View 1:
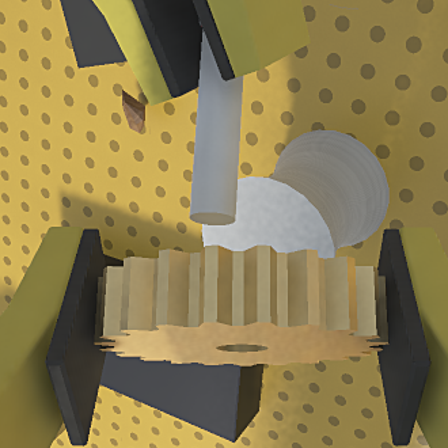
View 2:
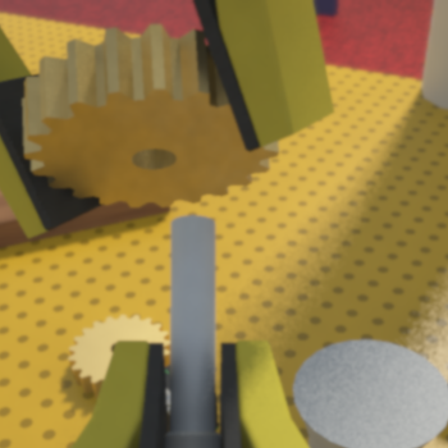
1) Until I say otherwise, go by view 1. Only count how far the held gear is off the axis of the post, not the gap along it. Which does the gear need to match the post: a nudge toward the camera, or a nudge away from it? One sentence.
It needs a nudge away from the camera.
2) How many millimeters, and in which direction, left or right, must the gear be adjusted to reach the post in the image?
5.5 mm, left
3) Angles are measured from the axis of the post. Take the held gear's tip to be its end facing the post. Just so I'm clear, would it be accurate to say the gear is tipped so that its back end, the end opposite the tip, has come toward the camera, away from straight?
Yes
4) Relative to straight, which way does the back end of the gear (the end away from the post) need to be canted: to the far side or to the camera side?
Far side
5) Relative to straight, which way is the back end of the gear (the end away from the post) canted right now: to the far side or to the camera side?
Camera side
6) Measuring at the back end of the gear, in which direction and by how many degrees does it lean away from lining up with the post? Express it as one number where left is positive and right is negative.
-2°
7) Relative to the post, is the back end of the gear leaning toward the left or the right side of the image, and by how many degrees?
Toward the right side, 2 degrees
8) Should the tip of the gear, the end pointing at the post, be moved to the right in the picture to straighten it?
Yes
